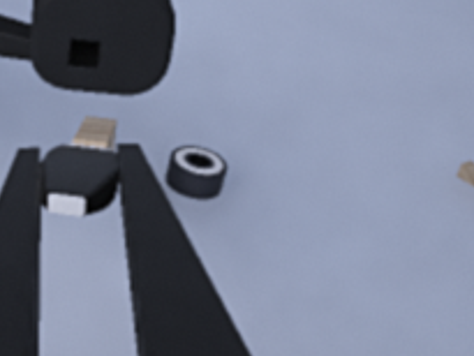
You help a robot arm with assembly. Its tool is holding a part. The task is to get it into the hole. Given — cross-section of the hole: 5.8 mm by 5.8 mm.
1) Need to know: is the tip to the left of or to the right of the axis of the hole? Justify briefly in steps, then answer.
Tip at [100, 132], hole at [84, 54]
Gap along the axis ≈ 26.9 mm
Pushed straight in, it lands at [95, 72]
Its miss has a component of 9.6 px right
Scale that way ≈ 5.01 px/mm
Offset = 9.6 / 5.01 = 1.9 mm
So: right
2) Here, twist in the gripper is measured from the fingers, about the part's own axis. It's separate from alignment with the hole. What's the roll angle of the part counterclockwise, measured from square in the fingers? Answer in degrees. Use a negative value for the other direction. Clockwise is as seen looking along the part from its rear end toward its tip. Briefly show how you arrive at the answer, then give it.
Across its tip, its midline runs from [84, 130] to [115, 134]
Square in the fingers, that would run from [84, 132] to [115, 132]
So it's rolled about 8° clockwise
So: -8
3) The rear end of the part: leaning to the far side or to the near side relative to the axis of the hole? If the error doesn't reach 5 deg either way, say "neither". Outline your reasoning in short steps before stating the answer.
If it were straight, the part would be seen about 27° from end-on
It's seen about 14° from end-on
Its rear end leans 27 - 14 = 13° to the near side, so its tip points to the far side
So: near side
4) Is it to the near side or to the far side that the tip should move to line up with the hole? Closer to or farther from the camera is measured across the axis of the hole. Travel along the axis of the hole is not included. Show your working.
Tip at [100, 132], hole at [84, 54]
Gap along the axis ≈ 26.9 mm
Pushed straight in, it lands at [95, 72]
Its miss has a component of 18.7 px to the far side
Scale that way ≈ 4.61 px/mm
Offset = 18.7 / 4.61 = 4.1 mm
So: near side
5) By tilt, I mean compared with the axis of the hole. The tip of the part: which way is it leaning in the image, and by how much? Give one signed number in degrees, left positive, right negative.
-7°
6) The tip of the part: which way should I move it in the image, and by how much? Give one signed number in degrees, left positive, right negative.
7°
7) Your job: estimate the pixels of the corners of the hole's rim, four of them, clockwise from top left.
[71, 39], [100, 42], [97, 69], [68, 66]
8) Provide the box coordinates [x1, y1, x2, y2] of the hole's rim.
[68, 39, 100, 69]
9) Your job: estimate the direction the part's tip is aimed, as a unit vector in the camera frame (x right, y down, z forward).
[0.18, -0.20, 0.96]
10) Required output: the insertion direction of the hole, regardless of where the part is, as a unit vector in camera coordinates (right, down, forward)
[0.04, -0.42, 0.90]
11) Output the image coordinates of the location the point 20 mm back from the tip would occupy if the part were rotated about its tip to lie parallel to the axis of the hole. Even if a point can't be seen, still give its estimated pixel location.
[104, 187]
